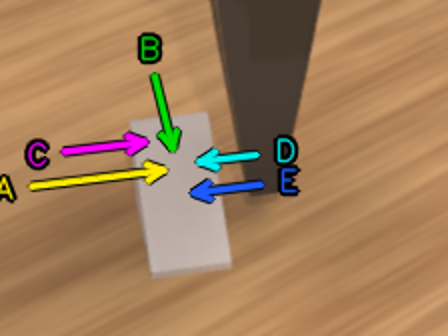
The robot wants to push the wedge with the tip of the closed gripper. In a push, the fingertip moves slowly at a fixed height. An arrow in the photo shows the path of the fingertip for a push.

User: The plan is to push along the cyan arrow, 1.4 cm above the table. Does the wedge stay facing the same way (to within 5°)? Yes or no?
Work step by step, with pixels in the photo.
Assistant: The push goes from (256, 154) to (200, 161).
In the photo, it goes mostly left.
The center of mass is at (177, 193).
The push's line passes above the center of mass.
Pushing left, above the center of mass, turns it counterclockwise.
Answer: No
